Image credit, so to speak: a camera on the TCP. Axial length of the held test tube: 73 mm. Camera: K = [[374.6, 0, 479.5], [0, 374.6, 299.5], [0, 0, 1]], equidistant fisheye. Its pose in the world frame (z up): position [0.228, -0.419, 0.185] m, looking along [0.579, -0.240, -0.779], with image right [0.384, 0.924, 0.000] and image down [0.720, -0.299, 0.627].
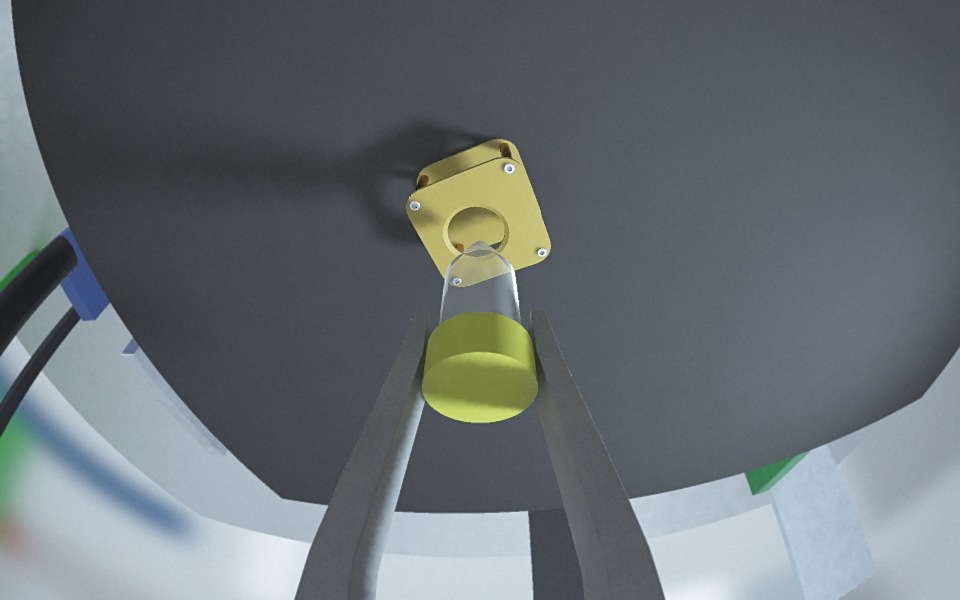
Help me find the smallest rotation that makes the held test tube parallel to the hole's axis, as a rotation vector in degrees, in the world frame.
[0, 0, 0]
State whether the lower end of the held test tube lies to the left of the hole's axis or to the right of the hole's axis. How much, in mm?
2 mm right
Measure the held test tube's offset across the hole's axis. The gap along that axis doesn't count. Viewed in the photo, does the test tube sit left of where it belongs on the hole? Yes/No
No
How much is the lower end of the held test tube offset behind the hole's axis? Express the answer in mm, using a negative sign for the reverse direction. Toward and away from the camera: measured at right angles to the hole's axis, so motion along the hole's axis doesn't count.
-4
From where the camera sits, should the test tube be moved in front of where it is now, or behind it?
behind
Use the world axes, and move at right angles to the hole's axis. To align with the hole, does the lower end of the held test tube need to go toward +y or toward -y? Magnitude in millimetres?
3 mm -y
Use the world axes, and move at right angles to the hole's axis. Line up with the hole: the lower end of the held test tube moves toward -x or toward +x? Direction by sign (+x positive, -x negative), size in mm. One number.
3
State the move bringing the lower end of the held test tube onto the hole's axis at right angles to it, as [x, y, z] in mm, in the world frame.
[2.7, -3.1, 0.0]
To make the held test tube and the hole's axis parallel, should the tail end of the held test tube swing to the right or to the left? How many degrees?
0.1 deg right
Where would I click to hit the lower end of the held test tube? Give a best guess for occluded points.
(480, 247)
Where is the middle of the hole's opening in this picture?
(476, 233)
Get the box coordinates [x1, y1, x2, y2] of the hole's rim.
[447, 207, 504, 258]
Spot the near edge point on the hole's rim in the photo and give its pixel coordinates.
(476, 207)
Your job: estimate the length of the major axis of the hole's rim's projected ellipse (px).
58
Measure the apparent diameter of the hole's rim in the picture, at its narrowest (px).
50
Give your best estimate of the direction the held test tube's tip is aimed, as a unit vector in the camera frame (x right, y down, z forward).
[0.00, -0.63, 0.78]
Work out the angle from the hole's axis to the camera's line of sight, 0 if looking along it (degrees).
28.7
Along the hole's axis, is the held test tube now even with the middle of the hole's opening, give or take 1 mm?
no
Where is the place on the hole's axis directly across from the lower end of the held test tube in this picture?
(475, 255)
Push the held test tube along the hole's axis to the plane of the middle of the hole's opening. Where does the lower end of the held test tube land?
(480, 226)
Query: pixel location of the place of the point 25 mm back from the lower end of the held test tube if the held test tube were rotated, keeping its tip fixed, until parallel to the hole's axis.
(480, 283)
